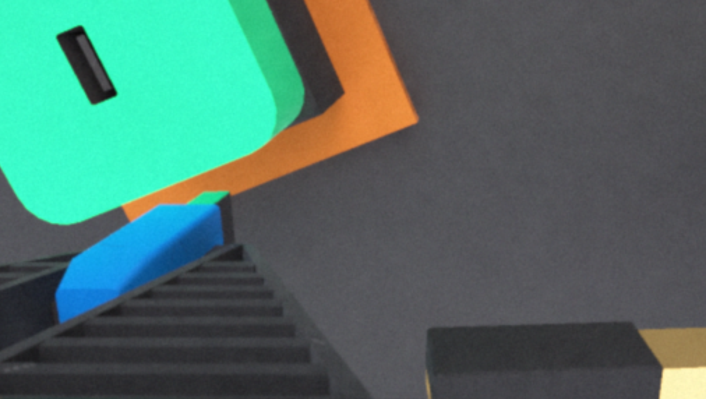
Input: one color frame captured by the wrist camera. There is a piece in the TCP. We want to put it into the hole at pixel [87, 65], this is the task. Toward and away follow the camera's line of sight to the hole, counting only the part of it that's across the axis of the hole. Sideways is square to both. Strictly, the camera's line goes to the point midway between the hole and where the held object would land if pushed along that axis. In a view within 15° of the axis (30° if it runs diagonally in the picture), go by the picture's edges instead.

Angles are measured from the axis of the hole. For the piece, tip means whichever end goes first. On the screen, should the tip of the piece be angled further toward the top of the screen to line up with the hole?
Yes
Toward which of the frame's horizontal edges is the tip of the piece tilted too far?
Toward the bottom edge
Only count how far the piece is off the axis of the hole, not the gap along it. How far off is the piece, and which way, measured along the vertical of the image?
32.9 mm toward the bottom
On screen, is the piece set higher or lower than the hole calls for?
lower
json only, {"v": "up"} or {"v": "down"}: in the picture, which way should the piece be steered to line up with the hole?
{"v": "up"}
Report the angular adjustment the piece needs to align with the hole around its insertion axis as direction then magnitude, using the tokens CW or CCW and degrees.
CCW 21
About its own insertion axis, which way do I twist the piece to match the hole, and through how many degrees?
Counterclockwise, through 21 degrees.
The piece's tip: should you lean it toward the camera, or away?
away
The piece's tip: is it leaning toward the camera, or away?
toward
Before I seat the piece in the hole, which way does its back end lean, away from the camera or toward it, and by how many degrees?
Away from the camera, by 2 degrees.
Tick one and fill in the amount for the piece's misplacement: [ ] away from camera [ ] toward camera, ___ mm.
Toward camera, 8.5 mm
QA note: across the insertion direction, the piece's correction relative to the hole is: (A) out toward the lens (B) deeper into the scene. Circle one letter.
B
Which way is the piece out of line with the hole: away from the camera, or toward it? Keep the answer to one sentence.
It is out of line toward the camera.
